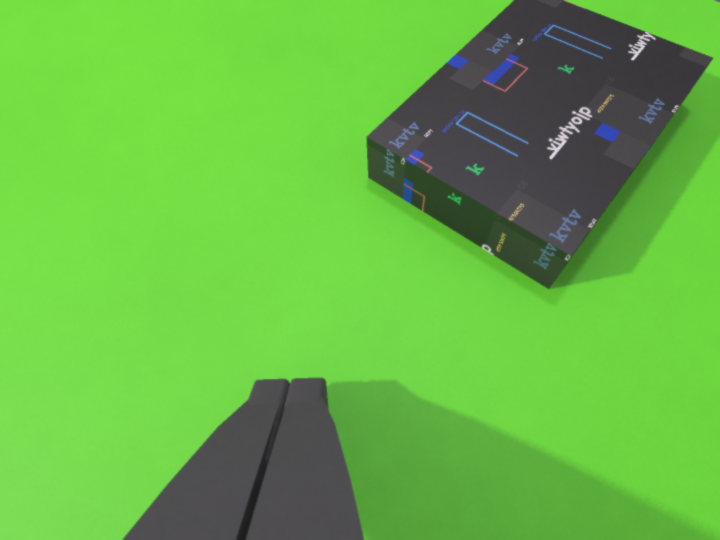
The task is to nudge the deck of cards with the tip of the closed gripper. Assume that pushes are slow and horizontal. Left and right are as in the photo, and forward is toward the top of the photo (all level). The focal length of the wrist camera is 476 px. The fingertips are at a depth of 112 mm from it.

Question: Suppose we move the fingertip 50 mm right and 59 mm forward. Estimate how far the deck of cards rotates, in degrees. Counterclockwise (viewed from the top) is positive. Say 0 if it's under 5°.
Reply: 0

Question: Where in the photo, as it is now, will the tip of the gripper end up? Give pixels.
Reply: (475, 191)
